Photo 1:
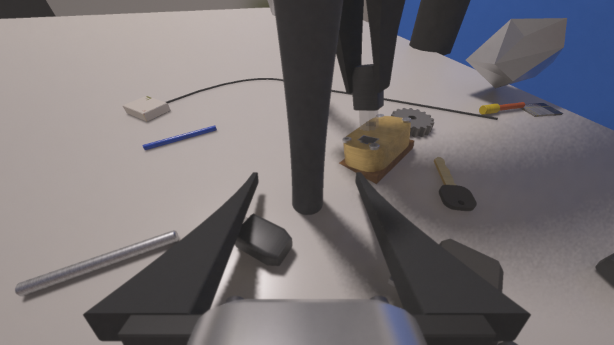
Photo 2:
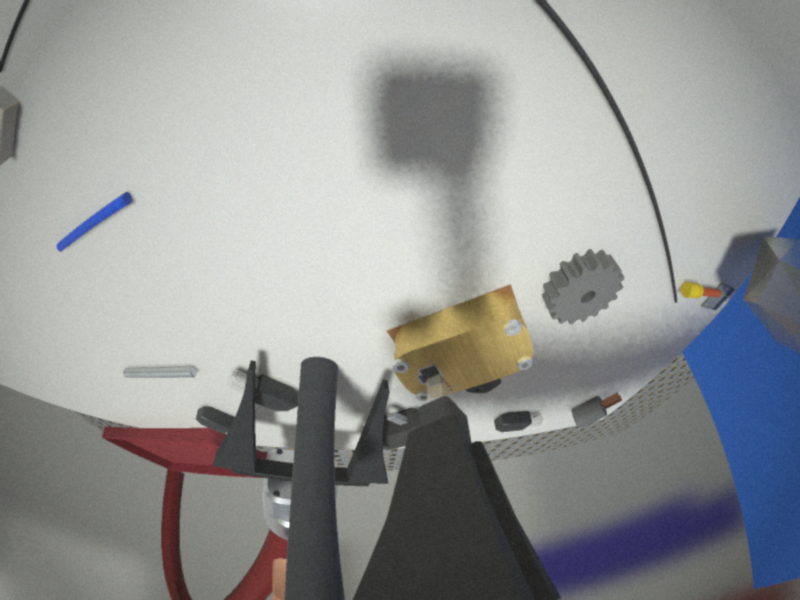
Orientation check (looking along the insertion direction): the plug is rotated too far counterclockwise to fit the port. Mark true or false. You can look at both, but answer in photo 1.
True
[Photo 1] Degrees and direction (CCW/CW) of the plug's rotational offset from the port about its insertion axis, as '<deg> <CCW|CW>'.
8 CCW
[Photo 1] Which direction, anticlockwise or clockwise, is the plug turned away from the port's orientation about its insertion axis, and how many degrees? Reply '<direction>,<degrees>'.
anticlockwise,8
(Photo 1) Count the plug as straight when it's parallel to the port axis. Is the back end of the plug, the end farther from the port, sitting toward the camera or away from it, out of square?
Away from it
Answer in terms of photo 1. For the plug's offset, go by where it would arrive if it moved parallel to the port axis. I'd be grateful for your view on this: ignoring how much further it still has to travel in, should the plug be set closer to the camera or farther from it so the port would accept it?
closer
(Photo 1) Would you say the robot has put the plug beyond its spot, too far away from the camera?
Yes
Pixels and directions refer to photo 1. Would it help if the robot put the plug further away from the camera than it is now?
No
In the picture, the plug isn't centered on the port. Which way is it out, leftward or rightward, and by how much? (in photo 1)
Rightward, 0.9 mm
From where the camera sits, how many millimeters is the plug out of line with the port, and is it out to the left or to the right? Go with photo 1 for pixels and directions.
0.9 mm, to the right
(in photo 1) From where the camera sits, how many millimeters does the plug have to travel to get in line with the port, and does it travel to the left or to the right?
0.9 mm, to the left
